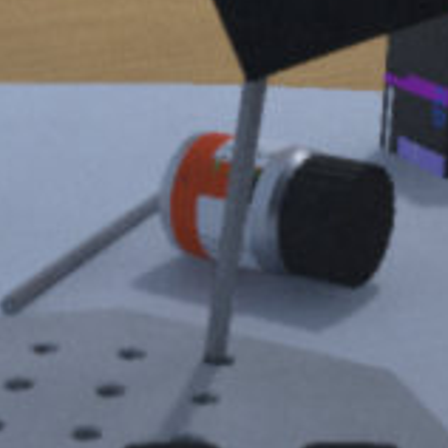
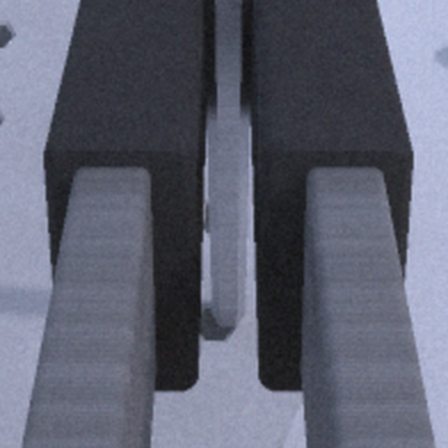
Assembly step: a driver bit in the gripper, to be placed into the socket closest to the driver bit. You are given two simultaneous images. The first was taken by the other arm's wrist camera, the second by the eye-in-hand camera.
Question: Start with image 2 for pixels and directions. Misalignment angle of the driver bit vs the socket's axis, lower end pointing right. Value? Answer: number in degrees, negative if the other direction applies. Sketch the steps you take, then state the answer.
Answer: Lower end at (228, 314)
50 mm back along its center line: (228, 66)
If it were straight, that would be at (243, 8)
The difference has a component of 12.5 px left
At about 13.16 px/mm, that's 12.5 / 13.16 = 0.9 mm
Its rear end leans asin(0.9 / 50) = 1° that way, so its lower end points right
So: 1
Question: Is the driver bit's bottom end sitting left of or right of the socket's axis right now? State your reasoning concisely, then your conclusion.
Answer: Lower end at (228, 314), socket at (214, 322)
Gap along the axis ≈ 0.3 mm
Pushed straight in, it lands at (228, 315)
Its miss has a component of 13.7 px right
Scale that way ≈ 9.41 px/mm
Offset = 13.7 / 9.41 = 1.5 mm
So: Right
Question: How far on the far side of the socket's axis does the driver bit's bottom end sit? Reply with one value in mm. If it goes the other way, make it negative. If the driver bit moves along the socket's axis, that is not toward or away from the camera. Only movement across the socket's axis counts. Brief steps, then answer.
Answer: Image 2: lower end at (228, 314), socket at (214, 322)
Image 1: lower end at (214, 353), socket at (219, 360)
Let g be the gap along the axis, d the offset away from image 2's camera, and s the offset to the right in image 2
s ≈ 1.5 mm
In image 2 it looks 0.9 mm out along the axis: 0.46 g + 0.89 d - 0.01 s = 0.9
In image 1 it looks 0.9 mm out along the axis: 0.93 g + 0.06 d + 0.37 s = 0.9
Solving: g = 0.3 mm, d = 0.9 mm
So: 0.9
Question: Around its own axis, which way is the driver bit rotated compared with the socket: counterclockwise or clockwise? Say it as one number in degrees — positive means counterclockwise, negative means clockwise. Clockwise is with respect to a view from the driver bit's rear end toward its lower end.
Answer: 0
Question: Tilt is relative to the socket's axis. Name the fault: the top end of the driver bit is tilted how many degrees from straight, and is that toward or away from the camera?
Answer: 6 degrees toward the camera
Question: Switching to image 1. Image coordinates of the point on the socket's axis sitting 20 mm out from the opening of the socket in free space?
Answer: (223, 227)
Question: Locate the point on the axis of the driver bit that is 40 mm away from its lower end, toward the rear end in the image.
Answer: (254, 85)
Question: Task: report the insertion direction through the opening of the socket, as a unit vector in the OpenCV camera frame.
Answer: [-0.04, 0.86, 0.50]
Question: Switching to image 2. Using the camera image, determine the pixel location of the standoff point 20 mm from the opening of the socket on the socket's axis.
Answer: (217, 223)
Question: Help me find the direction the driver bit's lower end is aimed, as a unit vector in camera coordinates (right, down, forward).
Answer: [0.00, 0.55, 0.83]
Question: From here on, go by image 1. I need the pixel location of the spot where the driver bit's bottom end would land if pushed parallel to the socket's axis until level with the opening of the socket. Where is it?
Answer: (214, 355)
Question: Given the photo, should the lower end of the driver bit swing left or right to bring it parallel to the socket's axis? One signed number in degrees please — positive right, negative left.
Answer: 6
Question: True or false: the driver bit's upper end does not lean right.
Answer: false
